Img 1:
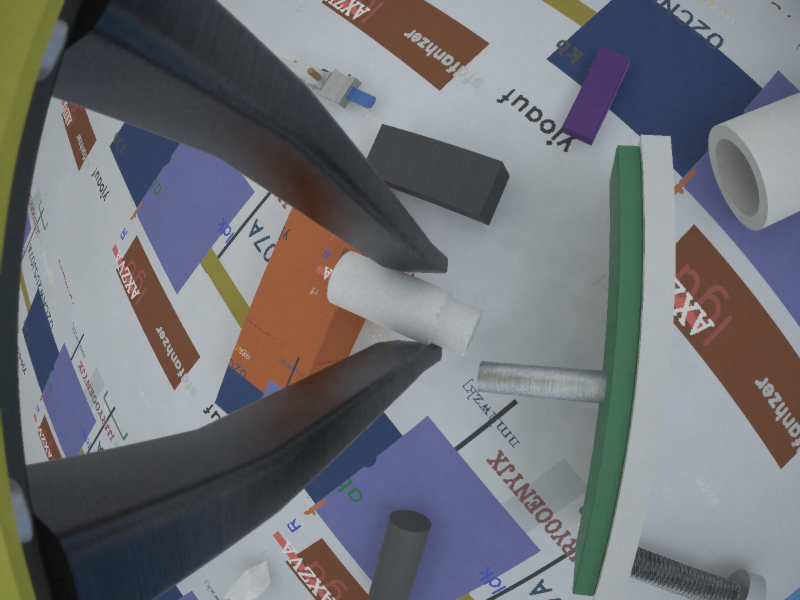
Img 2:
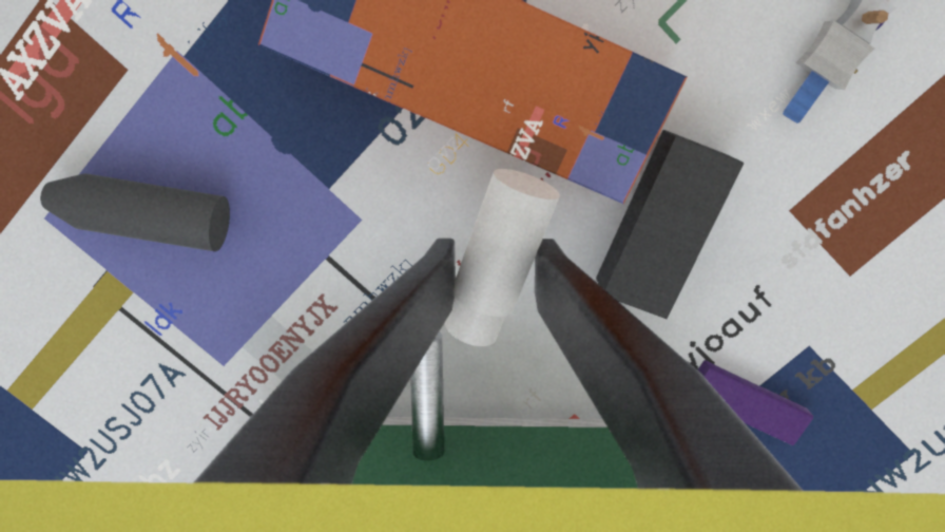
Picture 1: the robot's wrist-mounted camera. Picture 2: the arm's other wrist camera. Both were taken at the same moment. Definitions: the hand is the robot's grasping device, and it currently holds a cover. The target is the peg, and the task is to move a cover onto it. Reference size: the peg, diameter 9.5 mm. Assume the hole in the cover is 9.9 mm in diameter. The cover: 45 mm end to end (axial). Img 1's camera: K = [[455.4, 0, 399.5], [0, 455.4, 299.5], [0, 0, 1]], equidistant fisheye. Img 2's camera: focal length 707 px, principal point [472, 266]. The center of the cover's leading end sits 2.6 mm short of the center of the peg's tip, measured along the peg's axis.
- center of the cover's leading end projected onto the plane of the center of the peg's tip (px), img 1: [482, 334]
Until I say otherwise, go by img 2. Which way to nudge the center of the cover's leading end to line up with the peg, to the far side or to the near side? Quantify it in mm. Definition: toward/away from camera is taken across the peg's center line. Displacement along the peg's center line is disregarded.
far side, 3.2 mm
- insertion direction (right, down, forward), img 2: [0.01, 0.95, 0.30]
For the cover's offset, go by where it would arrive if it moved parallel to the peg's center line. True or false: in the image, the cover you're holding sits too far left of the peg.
False
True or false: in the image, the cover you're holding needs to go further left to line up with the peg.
True
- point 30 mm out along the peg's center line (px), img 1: [389, 366]
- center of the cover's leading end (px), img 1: [473, 333]
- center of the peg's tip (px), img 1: [480, 376]
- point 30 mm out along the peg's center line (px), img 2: [422, 233]
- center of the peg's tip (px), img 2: [425, 336]
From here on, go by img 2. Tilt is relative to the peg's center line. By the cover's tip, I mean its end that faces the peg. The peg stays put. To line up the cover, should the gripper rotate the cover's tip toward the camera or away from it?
Rotate the tip 8° toward the camera.
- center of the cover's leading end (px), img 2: [470, 331]
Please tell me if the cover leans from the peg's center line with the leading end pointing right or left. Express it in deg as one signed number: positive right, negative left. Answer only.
-18
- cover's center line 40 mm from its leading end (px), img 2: [519, 202]
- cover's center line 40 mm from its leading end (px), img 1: [356, 283]
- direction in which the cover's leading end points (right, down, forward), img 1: [0.89, 0.38, -0.25]
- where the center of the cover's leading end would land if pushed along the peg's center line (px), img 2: [470, 339]
